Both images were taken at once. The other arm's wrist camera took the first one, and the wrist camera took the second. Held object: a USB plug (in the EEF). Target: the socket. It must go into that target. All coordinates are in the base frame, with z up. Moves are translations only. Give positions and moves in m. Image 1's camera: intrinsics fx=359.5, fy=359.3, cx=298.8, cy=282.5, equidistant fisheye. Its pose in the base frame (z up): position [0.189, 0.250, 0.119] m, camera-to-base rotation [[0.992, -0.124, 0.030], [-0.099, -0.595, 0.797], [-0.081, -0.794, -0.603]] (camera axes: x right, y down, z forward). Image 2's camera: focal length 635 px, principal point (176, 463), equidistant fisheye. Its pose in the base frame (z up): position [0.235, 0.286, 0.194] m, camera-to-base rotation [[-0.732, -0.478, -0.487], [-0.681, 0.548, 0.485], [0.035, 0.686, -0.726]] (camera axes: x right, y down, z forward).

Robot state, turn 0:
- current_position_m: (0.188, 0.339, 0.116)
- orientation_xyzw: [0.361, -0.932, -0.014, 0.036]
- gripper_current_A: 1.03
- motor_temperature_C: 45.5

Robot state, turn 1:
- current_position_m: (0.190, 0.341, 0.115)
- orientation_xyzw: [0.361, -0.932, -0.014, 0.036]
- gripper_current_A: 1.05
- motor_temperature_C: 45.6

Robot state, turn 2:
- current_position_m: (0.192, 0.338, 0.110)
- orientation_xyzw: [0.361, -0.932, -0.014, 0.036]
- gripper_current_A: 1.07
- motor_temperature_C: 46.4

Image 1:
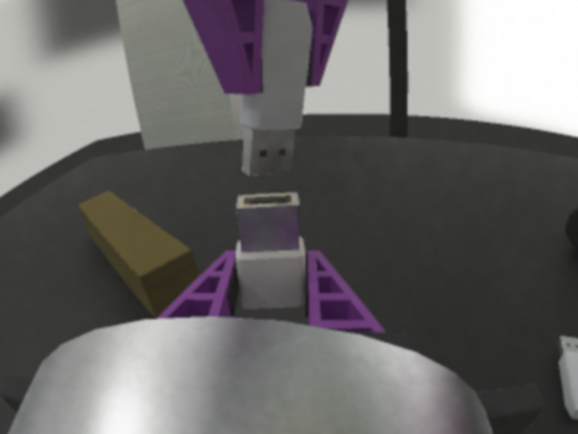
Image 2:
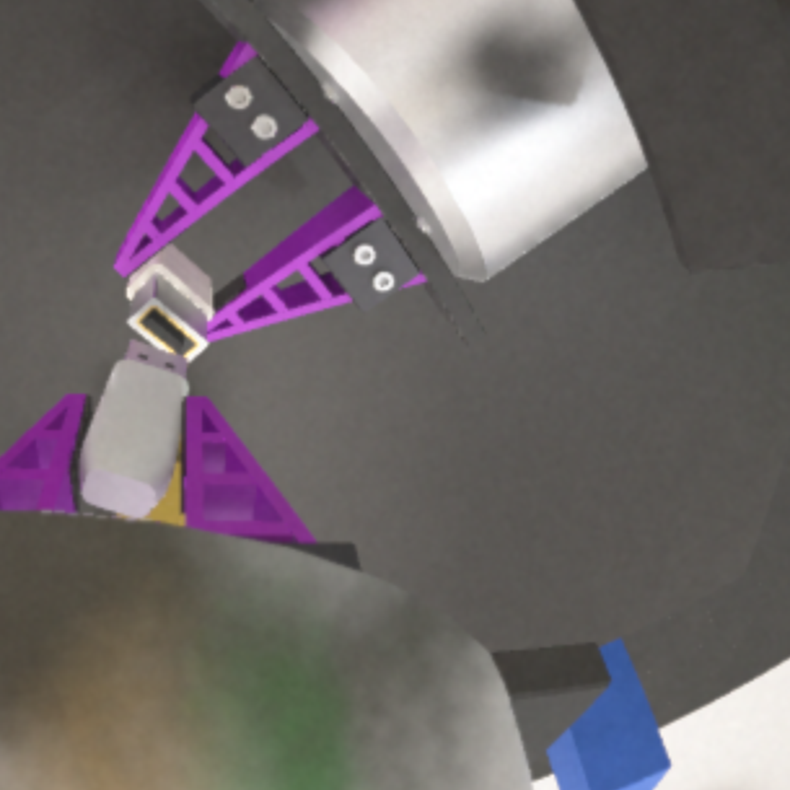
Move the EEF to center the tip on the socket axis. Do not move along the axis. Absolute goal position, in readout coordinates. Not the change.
(0.192, 0.335, 0.110)
